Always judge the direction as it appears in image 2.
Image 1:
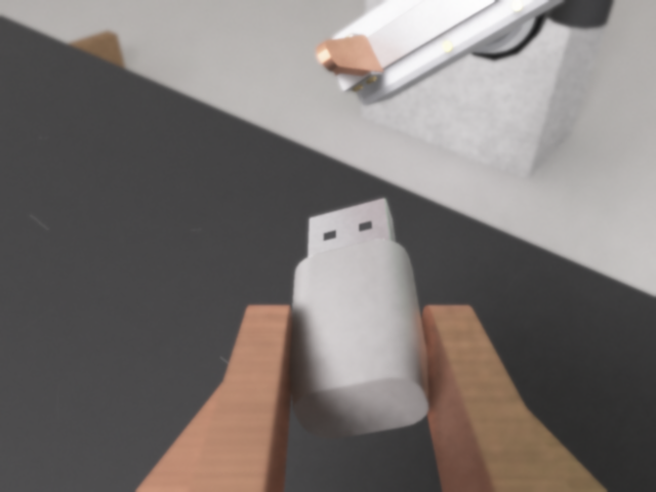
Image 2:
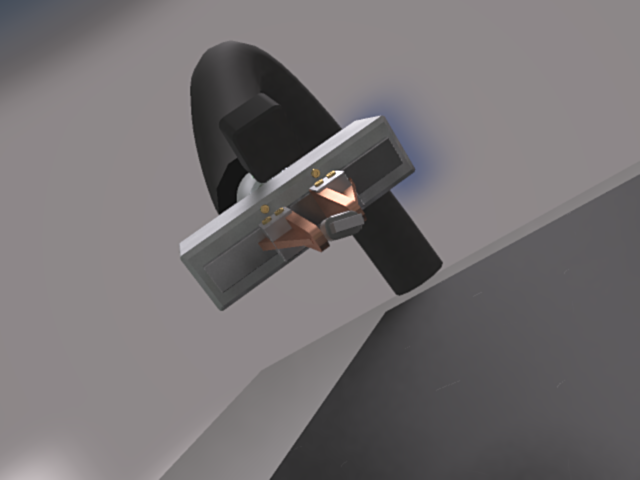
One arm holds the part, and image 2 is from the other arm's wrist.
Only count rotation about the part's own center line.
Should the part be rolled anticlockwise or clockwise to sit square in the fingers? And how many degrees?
Anticlockwise, 18°

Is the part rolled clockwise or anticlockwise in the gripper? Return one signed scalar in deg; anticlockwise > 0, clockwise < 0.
-18

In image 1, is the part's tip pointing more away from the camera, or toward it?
Away

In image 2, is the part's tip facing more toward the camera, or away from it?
Toward
